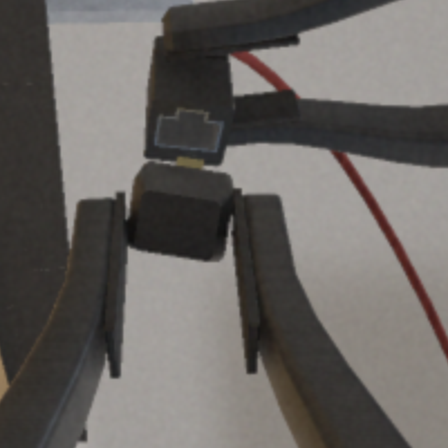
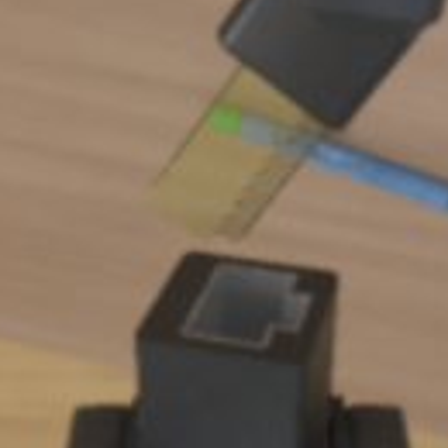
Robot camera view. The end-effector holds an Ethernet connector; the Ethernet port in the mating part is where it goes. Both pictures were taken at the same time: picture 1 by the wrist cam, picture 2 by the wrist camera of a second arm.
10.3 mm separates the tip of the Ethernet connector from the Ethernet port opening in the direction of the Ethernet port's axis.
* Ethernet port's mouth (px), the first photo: (188, 134)
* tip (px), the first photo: (187, 186)
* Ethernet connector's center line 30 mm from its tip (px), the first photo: (178, 221)
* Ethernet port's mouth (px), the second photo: (241, 303)
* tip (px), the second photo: (191, 199)
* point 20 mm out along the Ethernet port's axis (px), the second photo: (243, 101)
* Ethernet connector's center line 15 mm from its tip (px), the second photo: (290, 66)
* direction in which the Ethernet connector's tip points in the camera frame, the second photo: [-0.57, 0.68, 0.46]
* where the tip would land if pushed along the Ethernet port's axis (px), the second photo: (192, 297)
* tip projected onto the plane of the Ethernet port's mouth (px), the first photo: (186, 151)
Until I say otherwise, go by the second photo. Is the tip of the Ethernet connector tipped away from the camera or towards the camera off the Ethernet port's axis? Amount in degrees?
away, 1.3 deg
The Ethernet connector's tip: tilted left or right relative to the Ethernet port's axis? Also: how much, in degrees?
left, 34.0 deg
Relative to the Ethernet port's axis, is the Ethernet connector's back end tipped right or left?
right
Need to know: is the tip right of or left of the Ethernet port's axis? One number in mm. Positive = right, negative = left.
-4.5
